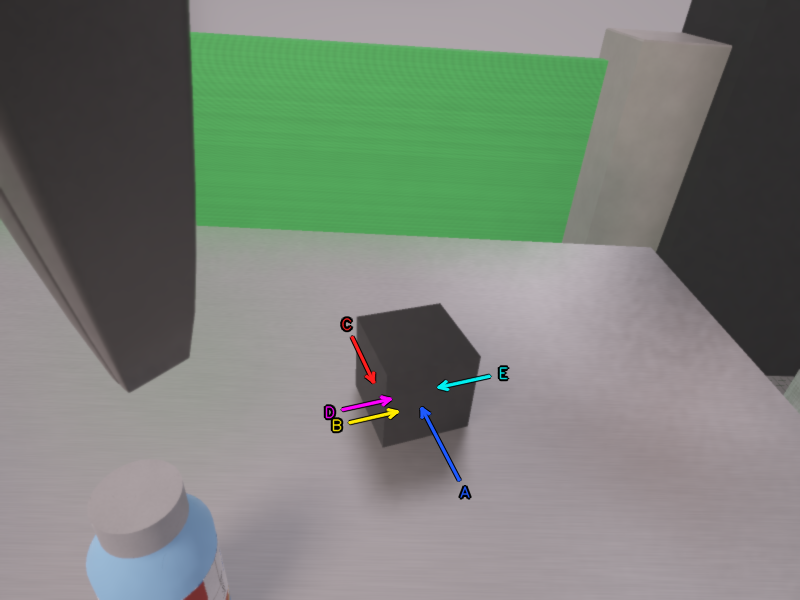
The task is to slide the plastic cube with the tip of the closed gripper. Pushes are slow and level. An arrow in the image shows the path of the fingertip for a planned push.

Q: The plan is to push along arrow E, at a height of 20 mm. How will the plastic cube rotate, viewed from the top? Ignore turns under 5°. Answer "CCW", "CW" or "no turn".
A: CW
